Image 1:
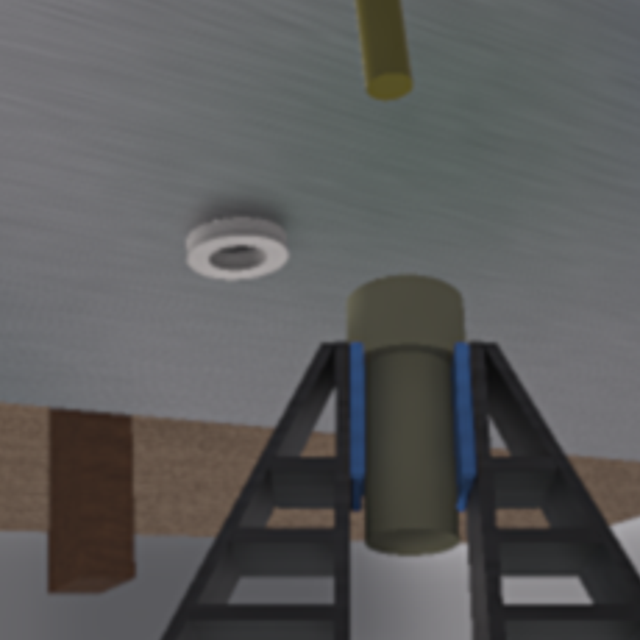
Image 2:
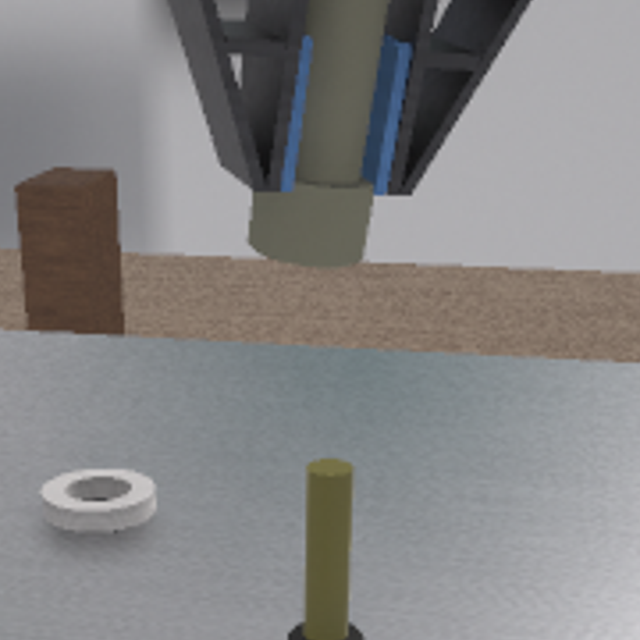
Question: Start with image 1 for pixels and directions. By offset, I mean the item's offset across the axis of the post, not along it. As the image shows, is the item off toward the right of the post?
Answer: No

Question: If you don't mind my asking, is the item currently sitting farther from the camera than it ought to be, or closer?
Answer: farther

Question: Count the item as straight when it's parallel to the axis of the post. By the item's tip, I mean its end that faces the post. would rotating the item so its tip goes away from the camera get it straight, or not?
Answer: no

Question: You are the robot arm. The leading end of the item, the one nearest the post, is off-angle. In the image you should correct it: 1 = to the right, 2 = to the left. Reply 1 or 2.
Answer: 2

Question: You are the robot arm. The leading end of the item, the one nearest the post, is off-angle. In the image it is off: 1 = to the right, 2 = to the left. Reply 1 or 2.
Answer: 1

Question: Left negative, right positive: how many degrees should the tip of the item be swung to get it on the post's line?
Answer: -4.7°
